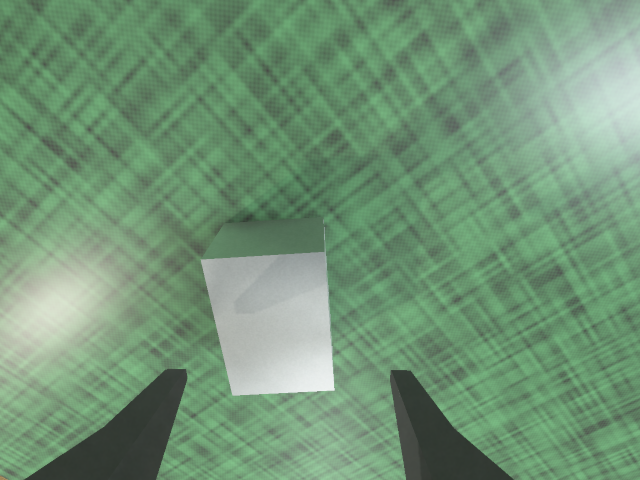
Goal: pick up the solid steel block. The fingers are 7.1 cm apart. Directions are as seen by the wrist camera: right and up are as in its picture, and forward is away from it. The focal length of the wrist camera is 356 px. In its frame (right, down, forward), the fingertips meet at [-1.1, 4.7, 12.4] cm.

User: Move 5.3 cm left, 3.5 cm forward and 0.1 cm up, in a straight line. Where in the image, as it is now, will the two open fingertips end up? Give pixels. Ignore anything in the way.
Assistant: [96, 341] and [255, 342]

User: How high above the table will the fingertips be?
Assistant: 2.0 cm

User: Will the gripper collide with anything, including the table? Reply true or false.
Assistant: true

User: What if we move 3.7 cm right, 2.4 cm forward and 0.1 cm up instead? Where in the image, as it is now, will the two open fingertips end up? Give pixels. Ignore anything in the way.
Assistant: [298, 348] and [468, 349]

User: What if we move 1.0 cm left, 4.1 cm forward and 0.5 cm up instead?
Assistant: [198, 328] and [351, 329]

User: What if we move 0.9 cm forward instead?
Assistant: [195, 364] and [385, 365]

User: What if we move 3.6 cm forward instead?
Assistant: [216, 343] and [374, 344]
